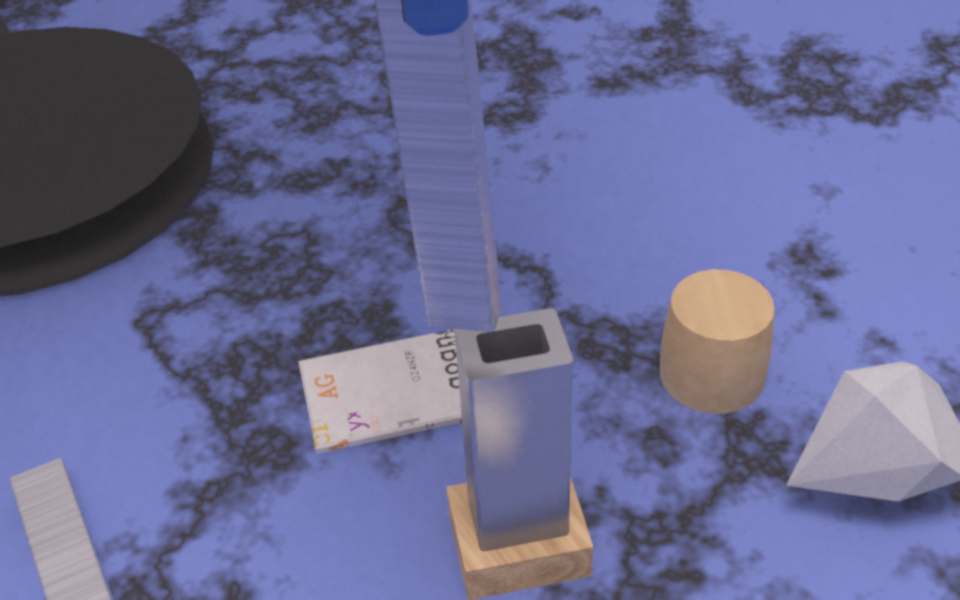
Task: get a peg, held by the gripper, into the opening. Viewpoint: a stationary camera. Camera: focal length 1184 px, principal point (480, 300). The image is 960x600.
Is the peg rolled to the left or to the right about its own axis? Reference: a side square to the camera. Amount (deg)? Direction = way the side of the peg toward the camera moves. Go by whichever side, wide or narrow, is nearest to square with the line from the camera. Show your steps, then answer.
Across its tip, its midline runs from (430, 311) to (498, 317)
Square to the camera, that would run from (429, 318) to (499, 309)
So it's rolled about 18° to the left
So: 18° left

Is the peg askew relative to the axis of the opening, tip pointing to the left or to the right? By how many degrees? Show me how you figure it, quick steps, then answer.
Tip at (464, 314)
50 mm back along its center line: (433, 74)
If it were straight, that would be at (448, 74)
The difference has a component of 15.0 px to the left
At about 6.77 px/mm, that's 15.0 / 6.77 = 2.2 mm
Its tail end leans asin(2.2 / 50) = 3° that way, so its tip points to the right
So: 3° right

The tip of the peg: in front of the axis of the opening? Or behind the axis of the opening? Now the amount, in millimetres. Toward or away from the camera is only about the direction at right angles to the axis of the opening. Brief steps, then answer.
Tip at (464, 314), opening at (512, 343)
Gap along the axis ≈ 9.1 mm
Pushed straight in, it lands at (467, 349)
Its miss has a component of 4.2 px toward the viewer
Scale that way ≈ 3.96 px/mm
Offset = 4.2 / 3.96 = 1.1 mm
So: 1.1 mm in front

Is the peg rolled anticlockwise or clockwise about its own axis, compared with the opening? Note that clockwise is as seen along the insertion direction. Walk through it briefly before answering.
Across its tip, its midline runs from (430, 311) to (498, 317)
Matched to the opening, that would run from (430, 321) to (498, 307)
So it's rolled about 24° clockwise
So: Clockwise

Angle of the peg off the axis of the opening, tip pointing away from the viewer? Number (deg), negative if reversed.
0

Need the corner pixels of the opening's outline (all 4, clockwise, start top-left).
(474, 334), (541, 322), (551, 352), (483, 364)

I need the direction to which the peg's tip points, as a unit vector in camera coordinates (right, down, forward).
[0.08, 0.72, 0.69]

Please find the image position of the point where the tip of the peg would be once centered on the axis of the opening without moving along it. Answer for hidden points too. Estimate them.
(511, 307)

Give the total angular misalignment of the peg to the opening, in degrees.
3
